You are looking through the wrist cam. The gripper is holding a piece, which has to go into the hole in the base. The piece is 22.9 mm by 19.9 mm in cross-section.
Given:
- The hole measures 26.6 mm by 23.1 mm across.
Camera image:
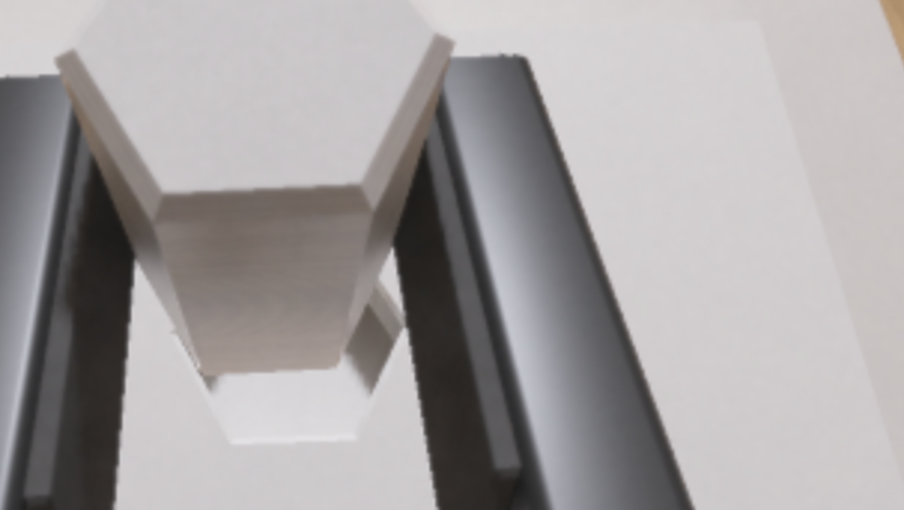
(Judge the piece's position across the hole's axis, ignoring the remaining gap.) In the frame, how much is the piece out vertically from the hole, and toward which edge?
0.8 mm, toward the bottom edge
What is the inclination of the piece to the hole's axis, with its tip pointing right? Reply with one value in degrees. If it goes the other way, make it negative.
-1
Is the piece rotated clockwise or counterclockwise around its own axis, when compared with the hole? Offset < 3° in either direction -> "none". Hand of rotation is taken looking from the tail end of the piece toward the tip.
none
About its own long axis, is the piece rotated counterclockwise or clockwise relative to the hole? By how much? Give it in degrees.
Counterclockwise, 1°
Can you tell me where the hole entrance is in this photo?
(290, 330)
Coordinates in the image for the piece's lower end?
(265, 262)
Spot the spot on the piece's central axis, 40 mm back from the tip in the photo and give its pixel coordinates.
(256, 55)
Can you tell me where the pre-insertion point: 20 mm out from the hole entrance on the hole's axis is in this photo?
(289, 282)
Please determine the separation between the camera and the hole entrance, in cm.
12.3 cm
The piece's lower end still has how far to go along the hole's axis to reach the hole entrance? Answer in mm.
Hard to tell from nearly end-on: about 20 to 33 mm. A look from the side would settle it.
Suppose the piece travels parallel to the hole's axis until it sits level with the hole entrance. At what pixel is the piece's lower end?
(272, 336)
